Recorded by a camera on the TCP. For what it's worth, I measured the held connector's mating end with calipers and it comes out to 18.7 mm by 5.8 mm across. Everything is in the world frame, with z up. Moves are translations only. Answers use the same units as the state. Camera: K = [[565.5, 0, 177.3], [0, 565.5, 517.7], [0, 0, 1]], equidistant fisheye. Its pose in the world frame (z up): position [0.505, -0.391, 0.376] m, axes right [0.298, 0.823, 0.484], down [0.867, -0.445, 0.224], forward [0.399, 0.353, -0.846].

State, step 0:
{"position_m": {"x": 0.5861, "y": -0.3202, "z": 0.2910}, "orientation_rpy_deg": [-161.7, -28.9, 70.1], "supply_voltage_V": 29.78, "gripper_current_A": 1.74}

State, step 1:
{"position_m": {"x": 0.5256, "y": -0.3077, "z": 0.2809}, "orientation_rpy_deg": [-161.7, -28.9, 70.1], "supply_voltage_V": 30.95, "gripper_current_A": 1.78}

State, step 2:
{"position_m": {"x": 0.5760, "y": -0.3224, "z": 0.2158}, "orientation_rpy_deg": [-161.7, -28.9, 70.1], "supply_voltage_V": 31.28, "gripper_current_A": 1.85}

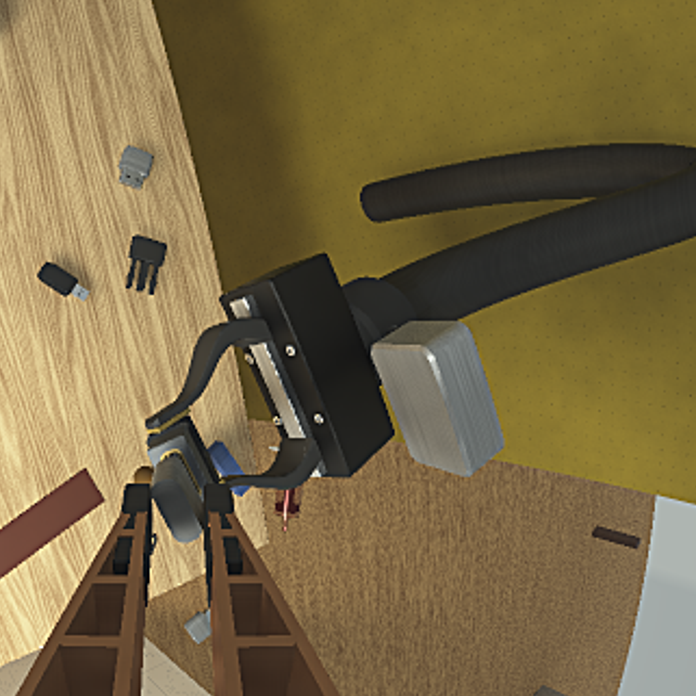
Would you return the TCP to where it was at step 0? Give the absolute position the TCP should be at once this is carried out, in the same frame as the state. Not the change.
{"x": 0.5861, "y": -0.3202, "z": 0.2910}
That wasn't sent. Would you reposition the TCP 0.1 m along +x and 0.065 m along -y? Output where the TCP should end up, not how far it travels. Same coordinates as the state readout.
{"x": 0.6760, "y": -0.3874, "z": 0.2158}
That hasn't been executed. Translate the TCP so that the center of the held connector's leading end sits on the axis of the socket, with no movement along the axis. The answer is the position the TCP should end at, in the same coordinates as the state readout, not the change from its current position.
{"x": 0.5760, "y": -0.3225, "z": 0.2157}
